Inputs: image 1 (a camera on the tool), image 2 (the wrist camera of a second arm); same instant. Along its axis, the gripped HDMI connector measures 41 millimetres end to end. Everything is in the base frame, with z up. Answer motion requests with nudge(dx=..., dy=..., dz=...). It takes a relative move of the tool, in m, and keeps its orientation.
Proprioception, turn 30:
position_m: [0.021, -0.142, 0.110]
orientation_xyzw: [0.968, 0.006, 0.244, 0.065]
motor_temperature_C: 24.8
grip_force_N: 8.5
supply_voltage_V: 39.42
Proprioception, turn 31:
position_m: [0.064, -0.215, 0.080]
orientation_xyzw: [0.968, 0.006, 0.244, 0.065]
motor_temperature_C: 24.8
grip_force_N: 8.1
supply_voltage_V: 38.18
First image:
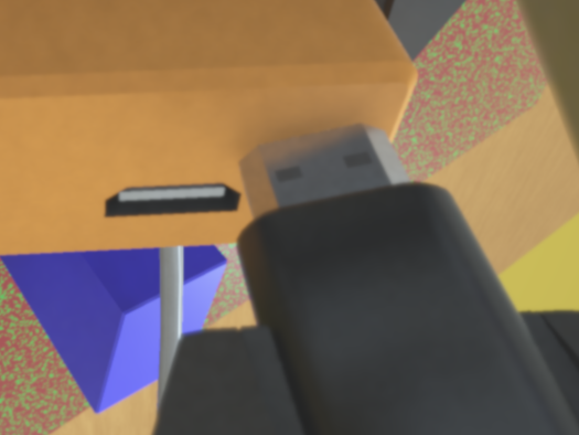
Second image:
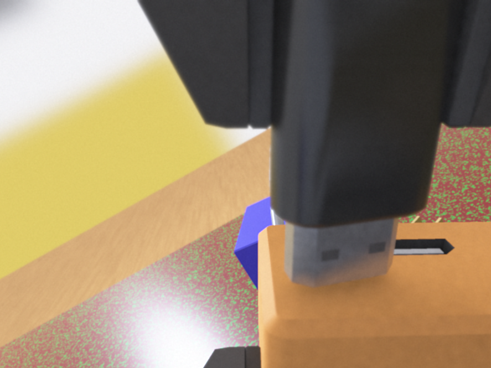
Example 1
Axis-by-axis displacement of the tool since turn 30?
[0.043, -0.073, -0.030]
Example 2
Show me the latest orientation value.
[0.968, 0.006, 0.244, 0.065]
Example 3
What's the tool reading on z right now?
0.080 m
